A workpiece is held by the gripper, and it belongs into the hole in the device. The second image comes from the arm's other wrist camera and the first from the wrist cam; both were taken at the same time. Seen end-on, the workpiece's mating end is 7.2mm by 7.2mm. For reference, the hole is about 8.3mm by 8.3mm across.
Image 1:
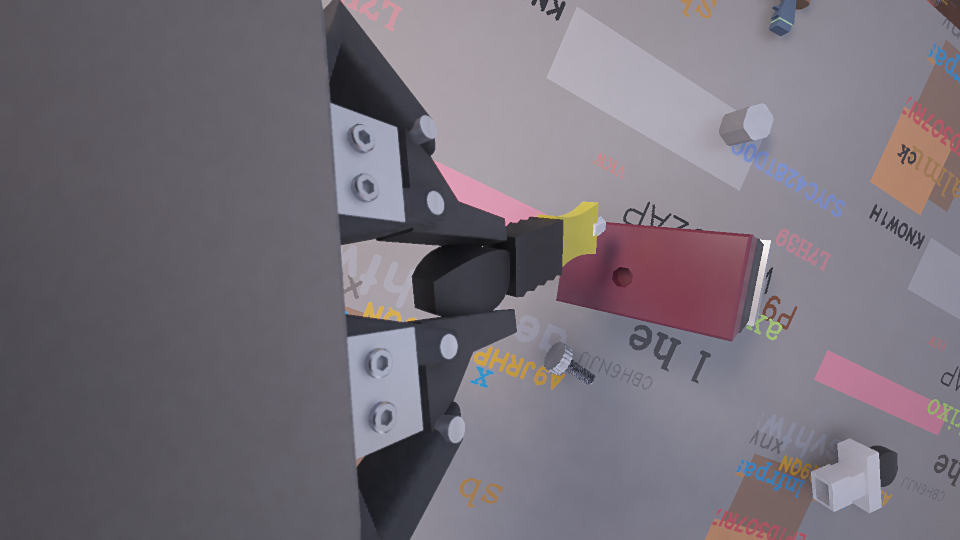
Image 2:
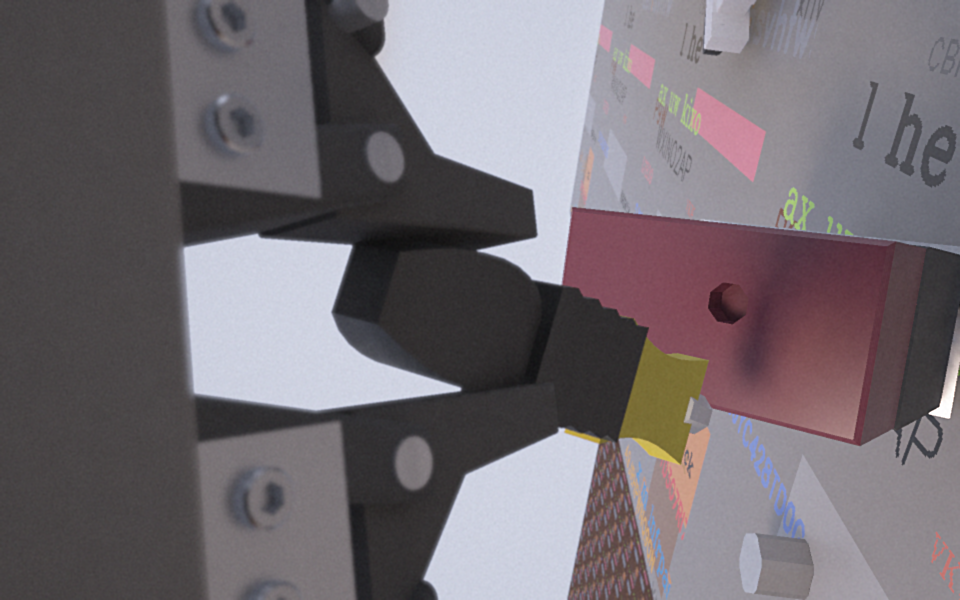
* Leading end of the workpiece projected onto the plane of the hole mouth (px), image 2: (738, 401)
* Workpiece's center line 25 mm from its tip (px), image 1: (565, 237)
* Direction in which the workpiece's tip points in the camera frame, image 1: [0.64, -0.25, 0.73]
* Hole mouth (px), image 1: (622, 277)
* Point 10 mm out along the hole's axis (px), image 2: (708, 303)
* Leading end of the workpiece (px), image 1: (596, 225)
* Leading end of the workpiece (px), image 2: (692, 413)
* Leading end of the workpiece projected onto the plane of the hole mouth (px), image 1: (616, 229)
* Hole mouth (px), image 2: (727, 303)
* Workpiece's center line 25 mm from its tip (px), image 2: (635, 390)
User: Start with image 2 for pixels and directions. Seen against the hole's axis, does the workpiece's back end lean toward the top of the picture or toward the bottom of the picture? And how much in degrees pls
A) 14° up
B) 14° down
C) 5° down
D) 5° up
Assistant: A
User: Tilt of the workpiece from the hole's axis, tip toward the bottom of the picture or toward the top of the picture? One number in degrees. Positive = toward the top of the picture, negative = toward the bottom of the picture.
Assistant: -14
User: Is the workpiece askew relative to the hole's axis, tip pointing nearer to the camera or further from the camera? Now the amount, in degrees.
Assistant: 5° further
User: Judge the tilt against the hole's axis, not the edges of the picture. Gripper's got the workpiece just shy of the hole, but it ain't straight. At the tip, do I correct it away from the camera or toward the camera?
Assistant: Toward
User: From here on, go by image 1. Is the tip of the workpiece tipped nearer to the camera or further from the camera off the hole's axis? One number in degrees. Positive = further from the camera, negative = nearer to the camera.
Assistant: -1
